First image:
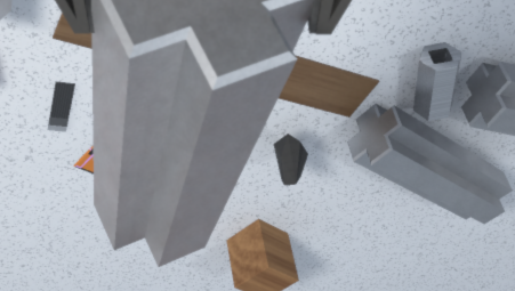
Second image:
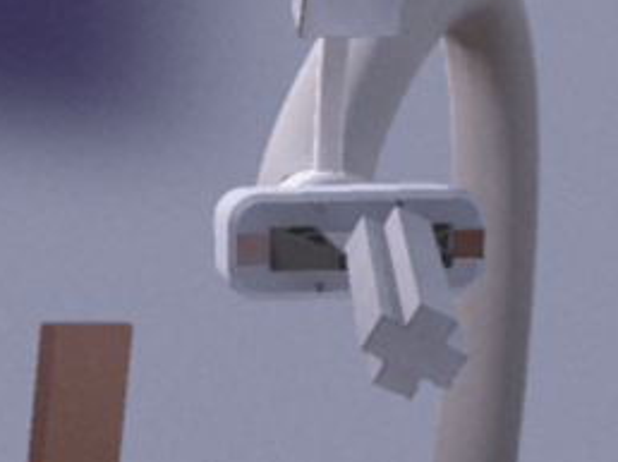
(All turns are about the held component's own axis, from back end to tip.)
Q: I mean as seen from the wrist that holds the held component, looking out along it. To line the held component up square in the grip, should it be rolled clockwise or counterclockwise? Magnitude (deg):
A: clockwise, 25.7 degrees

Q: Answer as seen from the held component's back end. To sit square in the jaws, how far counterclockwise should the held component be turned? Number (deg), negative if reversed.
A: -25.7
